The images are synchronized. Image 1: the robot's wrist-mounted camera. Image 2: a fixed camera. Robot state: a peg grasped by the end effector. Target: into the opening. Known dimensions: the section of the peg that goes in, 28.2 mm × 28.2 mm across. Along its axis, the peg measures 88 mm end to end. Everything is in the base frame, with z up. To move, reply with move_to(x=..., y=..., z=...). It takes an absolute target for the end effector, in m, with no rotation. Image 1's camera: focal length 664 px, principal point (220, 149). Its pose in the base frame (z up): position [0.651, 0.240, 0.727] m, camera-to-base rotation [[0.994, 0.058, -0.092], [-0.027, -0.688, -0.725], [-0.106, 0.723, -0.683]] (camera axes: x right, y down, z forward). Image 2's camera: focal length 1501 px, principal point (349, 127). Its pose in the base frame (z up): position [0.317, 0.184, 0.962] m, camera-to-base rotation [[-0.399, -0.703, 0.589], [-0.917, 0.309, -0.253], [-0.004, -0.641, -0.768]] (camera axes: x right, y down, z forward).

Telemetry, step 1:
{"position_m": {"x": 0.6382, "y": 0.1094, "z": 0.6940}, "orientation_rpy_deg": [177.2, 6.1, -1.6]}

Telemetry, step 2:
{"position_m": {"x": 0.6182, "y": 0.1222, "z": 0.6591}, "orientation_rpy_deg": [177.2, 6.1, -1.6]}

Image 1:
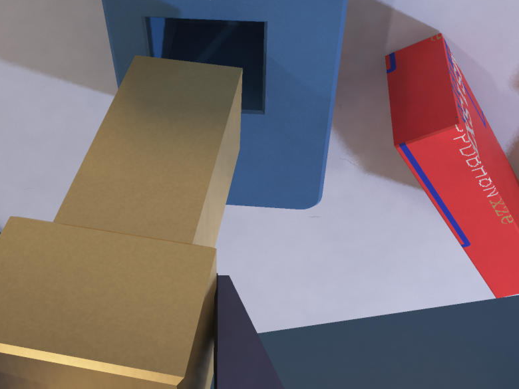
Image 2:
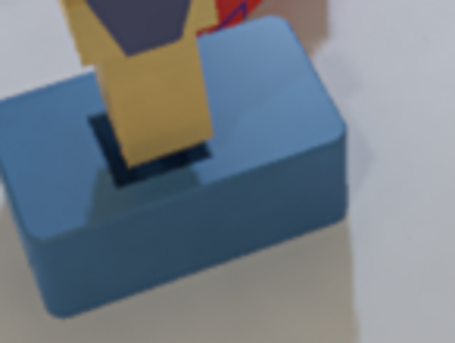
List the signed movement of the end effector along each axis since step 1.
{"x": -0.0200, "y": 0.0128, "z": -0.0349}
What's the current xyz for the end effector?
{"x": 0.6182, "y": 0.1222, "z": 0.6591}
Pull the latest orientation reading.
[177.2, 6.1, -1.6]
